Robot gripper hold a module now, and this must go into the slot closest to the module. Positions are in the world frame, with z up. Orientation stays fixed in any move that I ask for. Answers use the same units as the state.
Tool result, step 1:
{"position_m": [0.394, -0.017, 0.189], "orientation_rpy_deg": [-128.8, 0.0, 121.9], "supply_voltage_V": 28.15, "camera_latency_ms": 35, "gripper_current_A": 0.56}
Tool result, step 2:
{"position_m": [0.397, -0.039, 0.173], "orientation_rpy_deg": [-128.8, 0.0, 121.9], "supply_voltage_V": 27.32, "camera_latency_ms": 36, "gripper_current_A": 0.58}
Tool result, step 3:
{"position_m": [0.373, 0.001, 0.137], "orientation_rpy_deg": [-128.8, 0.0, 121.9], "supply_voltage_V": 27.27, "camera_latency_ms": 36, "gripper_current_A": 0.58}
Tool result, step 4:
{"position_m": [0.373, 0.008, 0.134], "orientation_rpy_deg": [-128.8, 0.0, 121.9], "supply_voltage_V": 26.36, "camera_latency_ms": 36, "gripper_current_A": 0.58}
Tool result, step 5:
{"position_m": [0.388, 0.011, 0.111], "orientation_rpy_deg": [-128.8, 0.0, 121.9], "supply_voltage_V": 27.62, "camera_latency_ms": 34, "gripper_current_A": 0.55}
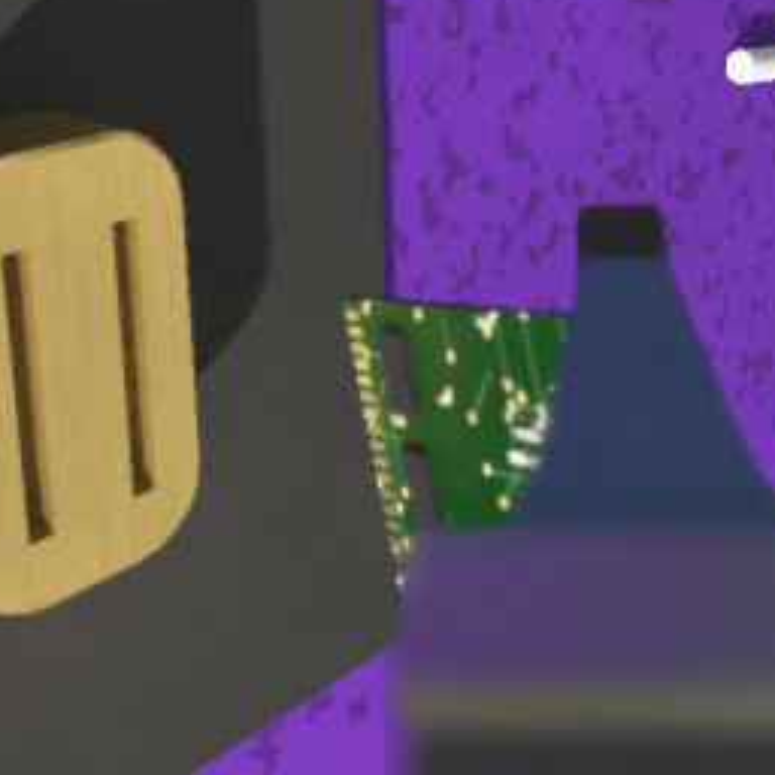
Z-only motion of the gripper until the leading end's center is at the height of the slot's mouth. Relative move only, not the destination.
[0.000, 0.000, -0.046]
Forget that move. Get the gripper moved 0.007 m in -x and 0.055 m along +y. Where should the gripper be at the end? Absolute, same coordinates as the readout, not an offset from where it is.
[0.381, 0.066, 0.111]
